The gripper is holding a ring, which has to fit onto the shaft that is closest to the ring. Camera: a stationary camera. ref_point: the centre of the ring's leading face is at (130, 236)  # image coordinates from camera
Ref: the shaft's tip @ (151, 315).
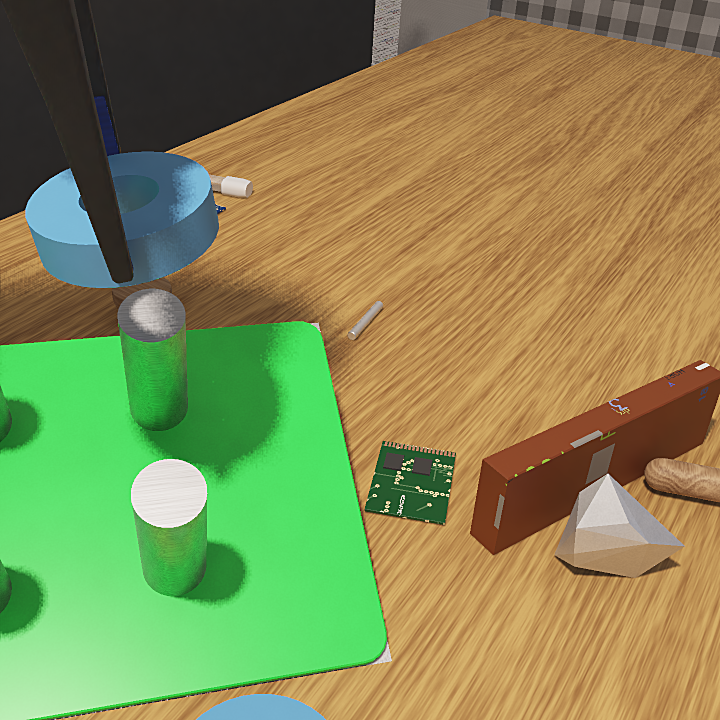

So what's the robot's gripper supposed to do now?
Swing the ring's back end 8° right and 19° towards the camera, pivoting on its leading end. Move the ring 4.7 mm right and 0.5 mm away from the camera. Then guide it straight on.
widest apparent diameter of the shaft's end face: 68 px
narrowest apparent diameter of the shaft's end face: 53 px
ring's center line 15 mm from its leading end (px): (119, 196)
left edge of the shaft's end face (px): (117, 317)
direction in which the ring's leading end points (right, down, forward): [0.07, 0.76, 0.64]
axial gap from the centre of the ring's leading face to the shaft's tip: 44.6 mm
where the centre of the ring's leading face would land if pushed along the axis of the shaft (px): (138, 317)
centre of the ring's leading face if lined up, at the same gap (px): (145, 234)
